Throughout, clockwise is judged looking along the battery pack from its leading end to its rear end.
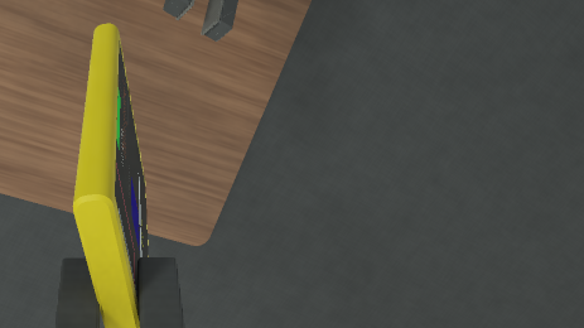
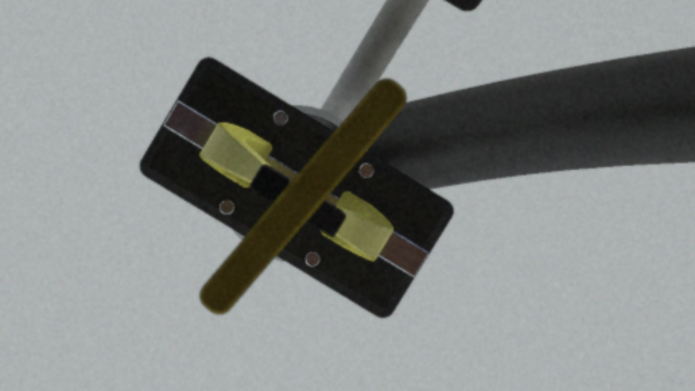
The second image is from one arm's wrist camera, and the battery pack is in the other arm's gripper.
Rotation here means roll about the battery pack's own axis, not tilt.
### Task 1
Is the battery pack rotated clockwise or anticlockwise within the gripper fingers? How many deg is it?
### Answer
clockwise, 9 degrees

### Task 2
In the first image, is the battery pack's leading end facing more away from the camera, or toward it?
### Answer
away
